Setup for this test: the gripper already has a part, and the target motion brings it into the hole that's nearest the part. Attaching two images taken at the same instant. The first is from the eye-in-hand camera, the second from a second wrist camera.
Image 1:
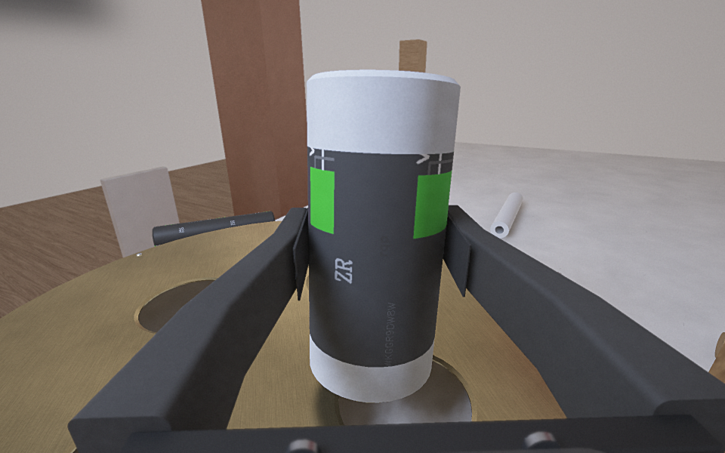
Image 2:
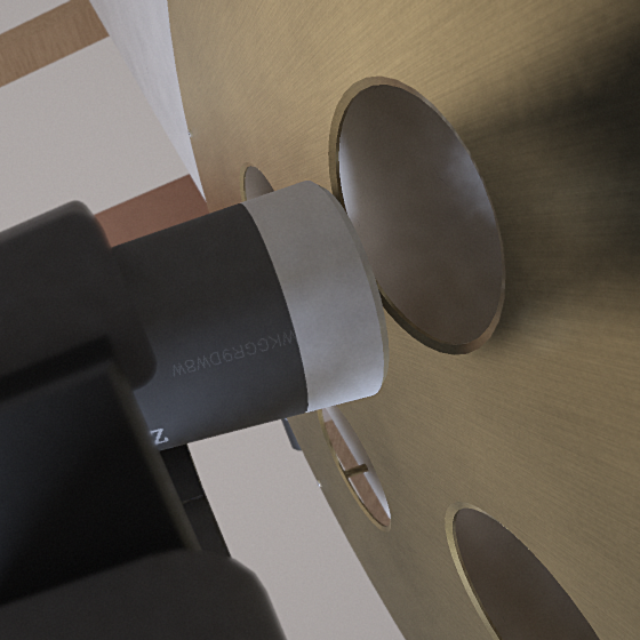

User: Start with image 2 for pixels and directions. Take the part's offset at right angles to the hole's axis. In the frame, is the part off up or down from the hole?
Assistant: down

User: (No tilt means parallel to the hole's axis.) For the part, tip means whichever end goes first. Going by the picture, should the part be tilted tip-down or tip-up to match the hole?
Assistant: tip-up

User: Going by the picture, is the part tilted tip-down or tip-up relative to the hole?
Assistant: tip-down

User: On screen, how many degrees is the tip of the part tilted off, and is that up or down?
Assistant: 4.6°, down

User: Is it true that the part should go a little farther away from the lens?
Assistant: No

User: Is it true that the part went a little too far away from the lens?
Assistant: Yes

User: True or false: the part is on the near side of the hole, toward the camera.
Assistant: False

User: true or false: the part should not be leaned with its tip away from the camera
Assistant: false

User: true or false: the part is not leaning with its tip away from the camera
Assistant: true

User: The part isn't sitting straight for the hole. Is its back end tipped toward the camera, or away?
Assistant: Away
